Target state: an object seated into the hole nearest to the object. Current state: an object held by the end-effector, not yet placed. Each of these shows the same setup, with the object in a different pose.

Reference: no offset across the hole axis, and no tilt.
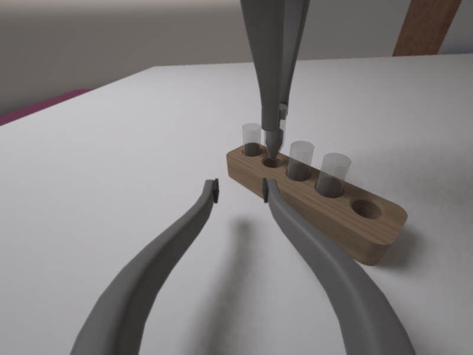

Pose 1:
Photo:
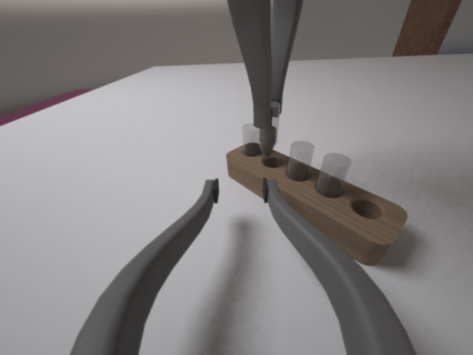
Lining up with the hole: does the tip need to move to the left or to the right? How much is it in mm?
right, 5.5 mm

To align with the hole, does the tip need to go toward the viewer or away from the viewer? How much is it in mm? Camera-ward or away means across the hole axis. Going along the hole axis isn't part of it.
toward, 1.9 mm

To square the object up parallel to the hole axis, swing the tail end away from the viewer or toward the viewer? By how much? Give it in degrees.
0.0°

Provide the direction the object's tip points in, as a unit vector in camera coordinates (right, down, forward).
[0.05, 0.80, 0.60]

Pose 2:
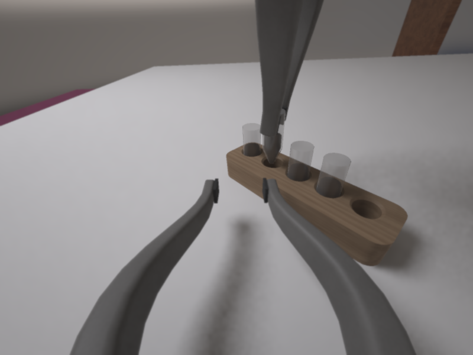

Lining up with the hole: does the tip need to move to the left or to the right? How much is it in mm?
right, 1.3 mm

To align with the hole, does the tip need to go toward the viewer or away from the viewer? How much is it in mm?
away, 2.5 mm

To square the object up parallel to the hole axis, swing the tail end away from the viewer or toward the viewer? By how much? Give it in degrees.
0.0°

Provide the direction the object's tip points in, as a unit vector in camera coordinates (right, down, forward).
[0.05, 0.80, 0.60]
